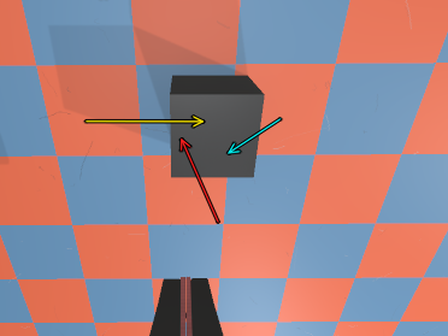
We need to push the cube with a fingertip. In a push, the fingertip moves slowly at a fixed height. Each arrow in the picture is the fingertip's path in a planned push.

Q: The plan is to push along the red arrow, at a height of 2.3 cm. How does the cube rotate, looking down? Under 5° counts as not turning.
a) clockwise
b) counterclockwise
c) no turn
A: a
